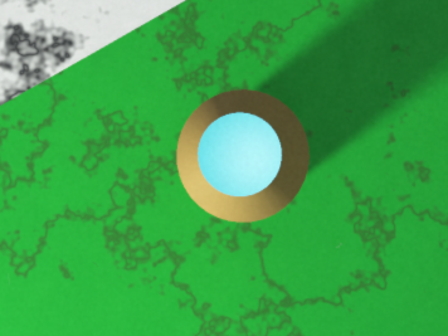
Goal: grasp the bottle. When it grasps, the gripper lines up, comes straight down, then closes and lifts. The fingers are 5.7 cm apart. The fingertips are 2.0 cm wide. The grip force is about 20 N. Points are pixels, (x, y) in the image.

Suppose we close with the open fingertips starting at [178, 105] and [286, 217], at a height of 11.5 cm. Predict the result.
It's held firmly, and lifts cleanly.
